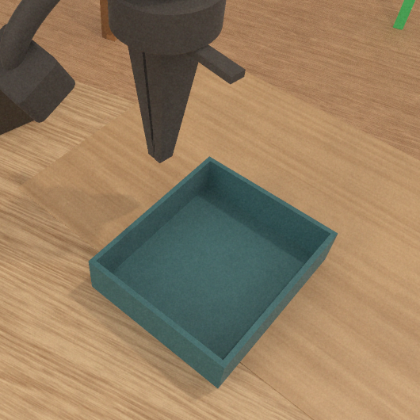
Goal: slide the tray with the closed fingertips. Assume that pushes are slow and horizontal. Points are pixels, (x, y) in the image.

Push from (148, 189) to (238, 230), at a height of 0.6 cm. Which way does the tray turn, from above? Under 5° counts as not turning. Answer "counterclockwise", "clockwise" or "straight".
clockwise
